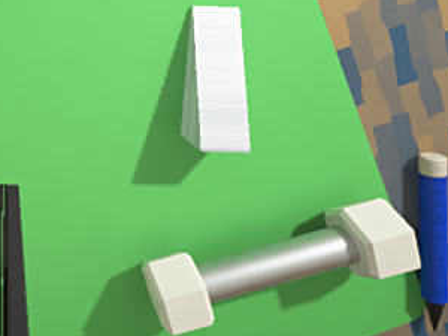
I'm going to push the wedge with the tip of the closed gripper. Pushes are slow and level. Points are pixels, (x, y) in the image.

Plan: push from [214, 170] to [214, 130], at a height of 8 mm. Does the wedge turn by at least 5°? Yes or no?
No
